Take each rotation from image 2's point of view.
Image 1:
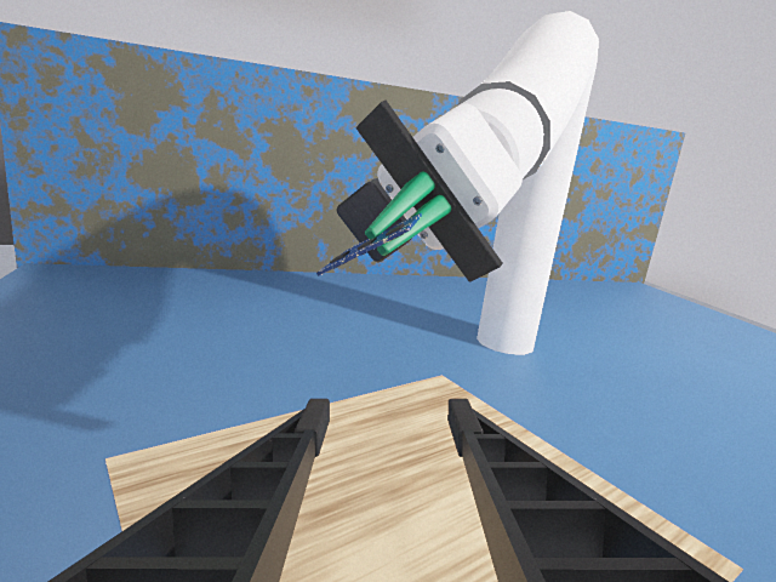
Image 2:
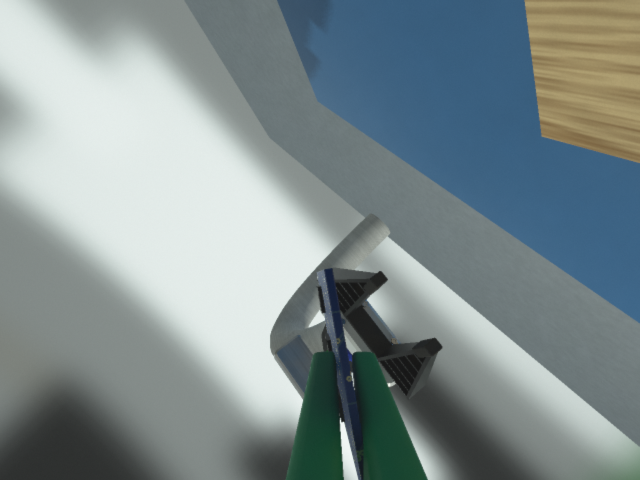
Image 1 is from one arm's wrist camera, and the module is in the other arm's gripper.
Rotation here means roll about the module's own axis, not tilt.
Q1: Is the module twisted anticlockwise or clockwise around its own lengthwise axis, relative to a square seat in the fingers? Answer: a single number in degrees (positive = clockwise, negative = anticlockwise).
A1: -10
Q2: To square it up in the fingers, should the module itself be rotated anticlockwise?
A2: no
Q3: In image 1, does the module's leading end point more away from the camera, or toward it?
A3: toward
